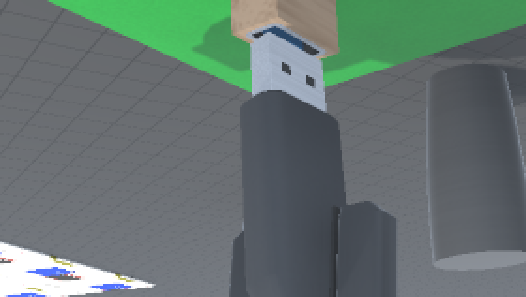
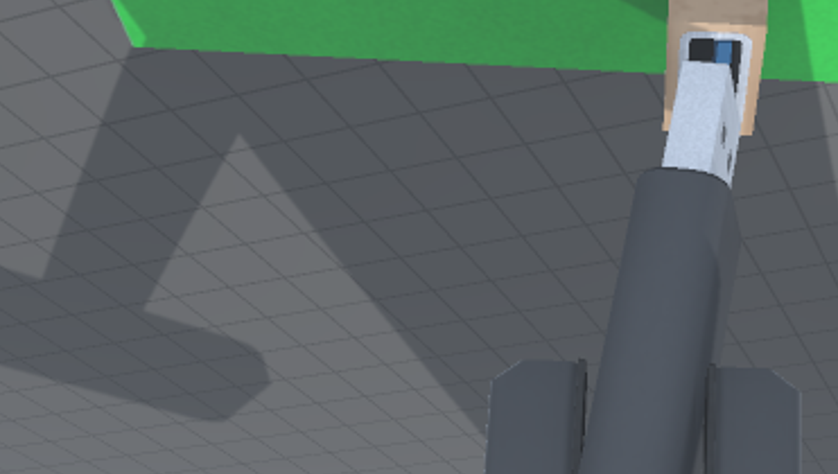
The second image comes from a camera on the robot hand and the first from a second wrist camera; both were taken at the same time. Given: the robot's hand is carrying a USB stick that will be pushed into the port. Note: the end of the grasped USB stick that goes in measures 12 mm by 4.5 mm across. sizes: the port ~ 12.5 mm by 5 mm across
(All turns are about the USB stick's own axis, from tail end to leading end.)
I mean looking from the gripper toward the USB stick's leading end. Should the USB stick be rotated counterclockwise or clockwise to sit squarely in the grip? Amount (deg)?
Clockwise, 10 degrees

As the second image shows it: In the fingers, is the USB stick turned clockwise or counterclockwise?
Counterclockwise

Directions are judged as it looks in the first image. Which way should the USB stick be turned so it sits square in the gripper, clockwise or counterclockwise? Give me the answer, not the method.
Clockwise

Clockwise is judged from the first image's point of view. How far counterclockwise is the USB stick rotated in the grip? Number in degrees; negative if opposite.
10
